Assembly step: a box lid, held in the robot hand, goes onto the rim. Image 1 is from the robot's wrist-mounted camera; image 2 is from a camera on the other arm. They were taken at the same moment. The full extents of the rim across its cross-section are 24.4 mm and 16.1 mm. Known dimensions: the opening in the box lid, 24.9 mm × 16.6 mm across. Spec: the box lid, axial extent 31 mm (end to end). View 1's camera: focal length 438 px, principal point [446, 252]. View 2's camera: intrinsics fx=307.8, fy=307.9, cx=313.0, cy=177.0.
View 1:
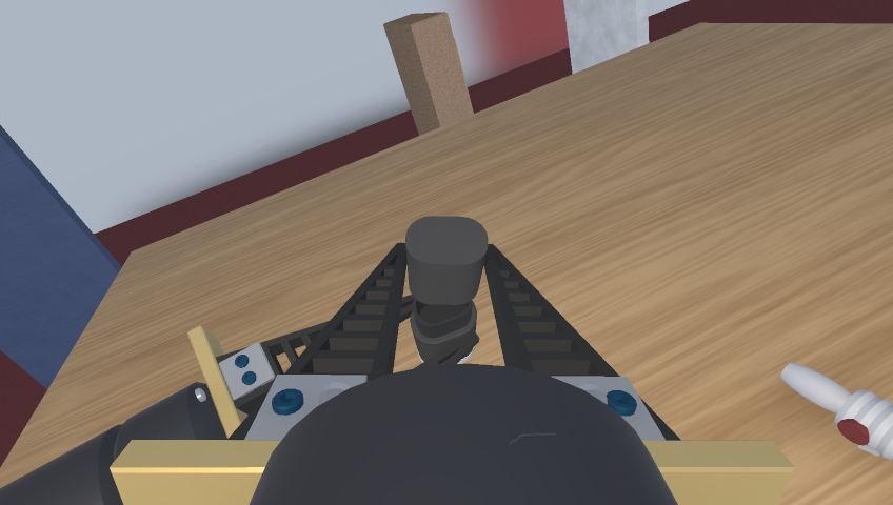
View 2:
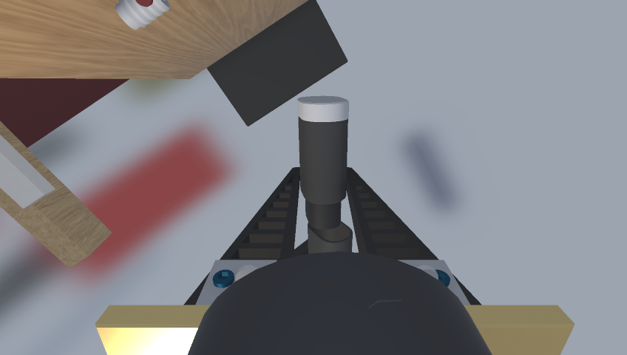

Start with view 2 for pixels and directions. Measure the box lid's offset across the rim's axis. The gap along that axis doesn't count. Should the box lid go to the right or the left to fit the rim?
It should go to the left.

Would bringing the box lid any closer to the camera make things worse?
No

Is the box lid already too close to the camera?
No

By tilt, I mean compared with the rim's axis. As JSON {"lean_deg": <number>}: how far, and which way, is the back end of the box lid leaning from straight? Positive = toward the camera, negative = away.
{"lean_deg": -4}

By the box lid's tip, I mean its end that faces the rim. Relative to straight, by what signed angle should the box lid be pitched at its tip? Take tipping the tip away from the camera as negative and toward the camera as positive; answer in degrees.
-4°
